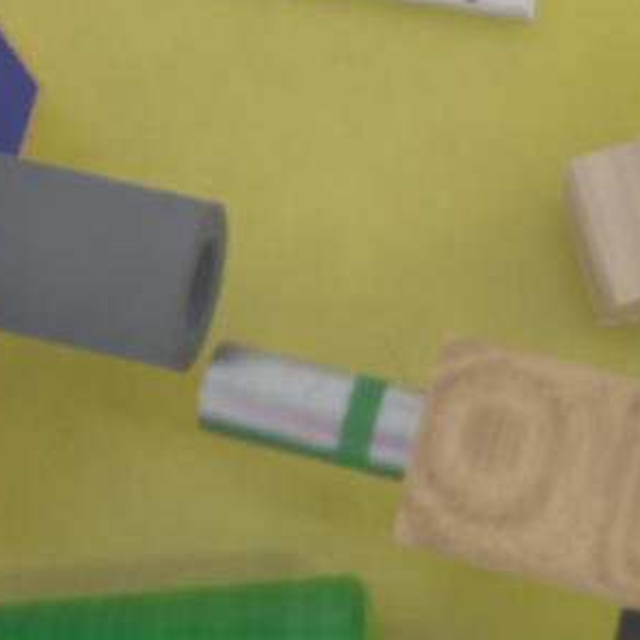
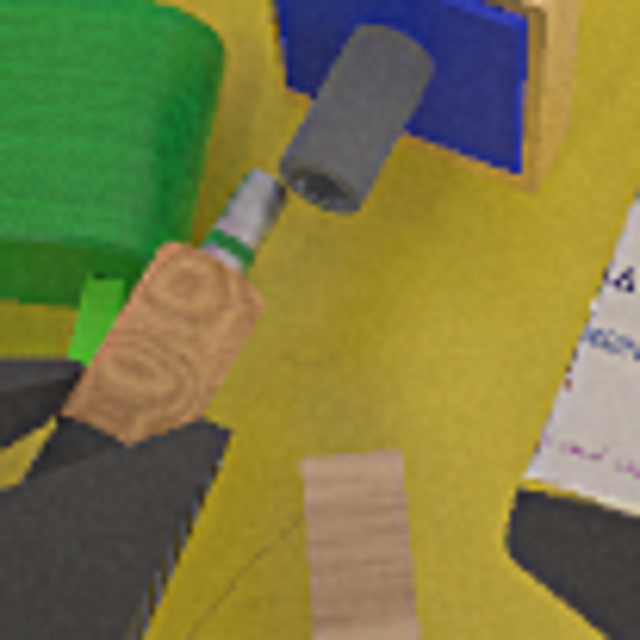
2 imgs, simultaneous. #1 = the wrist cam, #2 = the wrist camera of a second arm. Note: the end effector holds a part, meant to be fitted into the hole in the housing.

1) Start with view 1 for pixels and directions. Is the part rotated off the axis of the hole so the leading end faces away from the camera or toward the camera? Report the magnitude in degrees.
0 degrees

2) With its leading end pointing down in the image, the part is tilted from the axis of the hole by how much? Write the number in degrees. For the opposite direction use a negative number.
-1

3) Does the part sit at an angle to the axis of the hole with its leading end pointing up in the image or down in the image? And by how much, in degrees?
Up, 1 degree

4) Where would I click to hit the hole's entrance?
(202, 288)

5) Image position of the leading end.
(212, 384)

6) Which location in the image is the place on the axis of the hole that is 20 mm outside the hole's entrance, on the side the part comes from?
(449, 344)

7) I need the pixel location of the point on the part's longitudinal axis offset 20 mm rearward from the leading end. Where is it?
(459, 447)

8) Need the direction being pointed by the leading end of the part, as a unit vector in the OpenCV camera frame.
[-0.97, -0.25, 0.03]

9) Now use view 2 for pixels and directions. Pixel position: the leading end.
(268, 185)

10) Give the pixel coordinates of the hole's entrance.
(319, 185)

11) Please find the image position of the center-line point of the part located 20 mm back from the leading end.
(202, 296)

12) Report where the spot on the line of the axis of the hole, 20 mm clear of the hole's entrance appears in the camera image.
(256, 298)

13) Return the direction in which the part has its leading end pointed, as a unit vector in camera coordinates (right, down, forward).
[0.44, -0.75, 0.49]

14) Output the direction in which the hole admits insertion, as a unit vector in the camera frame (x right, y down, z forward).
[0.42, -0.76, 0.50]

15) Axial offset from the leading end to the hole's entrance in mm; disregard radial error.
3 mm

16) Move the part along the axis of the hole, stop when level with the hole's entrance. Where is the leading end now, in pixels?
(276, 172)

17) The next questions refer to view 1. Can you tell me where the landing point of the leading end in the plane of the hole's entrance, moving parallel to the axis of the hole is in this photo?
(180, 377)
